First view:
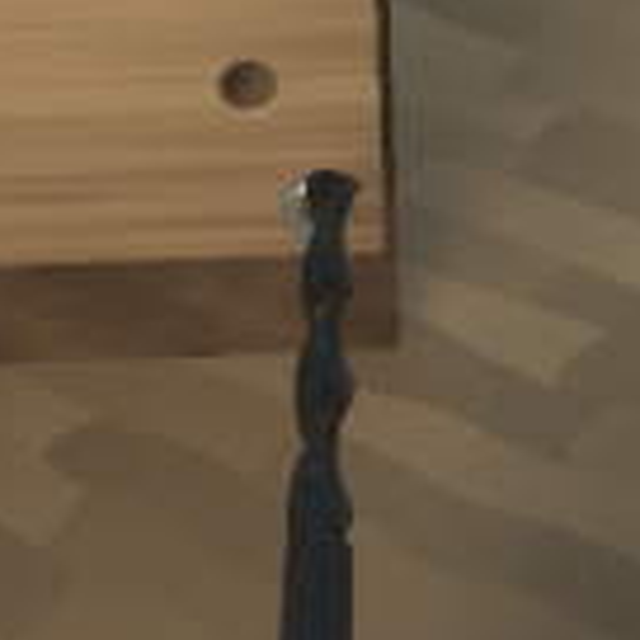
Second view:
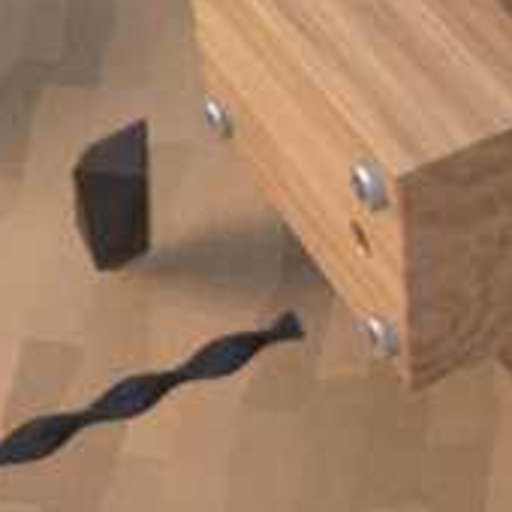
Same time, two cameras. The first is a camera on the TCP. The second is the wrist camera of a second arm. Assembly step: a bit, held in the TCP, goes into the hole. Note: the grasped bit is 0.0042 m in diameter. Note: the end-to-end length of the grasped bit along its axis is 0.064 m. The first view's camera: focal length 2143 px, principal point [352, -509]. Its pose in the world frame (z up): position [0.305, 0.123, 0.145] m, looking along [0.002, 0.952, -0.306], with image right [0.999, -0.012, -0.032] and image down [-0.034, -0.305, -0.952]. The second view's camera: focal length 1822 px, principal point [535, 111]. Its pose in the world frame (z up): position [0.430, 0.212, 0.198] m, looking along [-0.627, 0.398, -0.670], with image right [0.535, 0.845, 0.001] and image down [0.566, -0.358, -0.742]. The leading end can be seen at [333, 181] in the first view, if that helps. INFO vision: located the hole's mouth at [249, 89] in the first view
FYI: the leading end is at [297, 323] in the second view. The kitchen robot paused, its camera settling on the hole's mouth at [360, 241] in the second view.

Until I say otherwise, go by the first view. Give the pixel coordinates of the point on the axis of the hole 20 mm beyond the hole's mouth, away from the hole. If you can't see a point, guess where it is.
[240, 247]
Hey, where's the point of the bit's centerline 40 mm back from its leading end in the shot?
[316, 615]
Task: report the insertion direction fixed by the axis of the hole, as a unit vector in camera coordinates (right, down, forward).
[-0.01, -0.31, 0.95]
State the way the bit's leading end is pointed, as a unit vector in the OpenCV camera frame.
[0.02, -0.33, 0.94]
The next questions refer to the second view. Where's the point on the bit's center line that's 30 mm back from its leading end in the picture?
[38, 438]
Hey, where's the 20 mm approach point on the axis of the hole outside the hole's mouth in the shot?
[201, 311]
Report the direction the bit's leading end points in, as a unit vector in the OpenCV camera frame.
[0.86, -0.36, 0.36]
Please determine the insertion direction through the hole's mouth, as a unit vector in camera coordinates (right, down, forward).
[0.84, -0.36, 0.40]
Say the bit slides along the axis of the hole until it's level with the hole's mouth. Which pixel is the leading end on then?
[389, 282]
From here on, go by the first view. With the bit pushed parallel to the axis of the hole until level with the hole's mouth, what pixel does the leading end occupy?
[333, 93]
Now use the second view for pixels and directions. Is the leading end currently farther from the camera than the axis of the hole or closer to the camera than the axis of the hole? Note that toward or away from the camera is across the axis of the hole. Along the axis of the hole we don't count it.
closer
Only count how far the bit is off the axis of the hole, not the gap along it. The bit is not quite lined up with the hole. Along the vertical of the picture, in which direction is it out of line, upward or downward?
Downward
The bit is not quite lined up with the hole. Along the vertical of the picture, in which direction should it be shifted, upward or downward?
Upward
